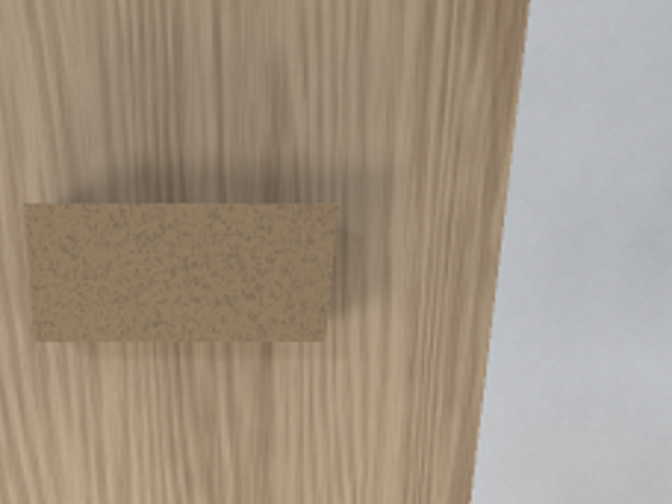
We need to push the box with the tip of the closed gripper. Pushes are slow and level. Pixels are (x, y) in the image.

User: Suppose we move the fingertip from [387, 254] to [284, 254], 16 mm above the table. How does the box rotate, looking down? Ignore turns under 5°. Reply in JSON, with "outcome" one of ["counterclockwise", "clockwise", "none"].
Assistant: {"outcome": "none"}
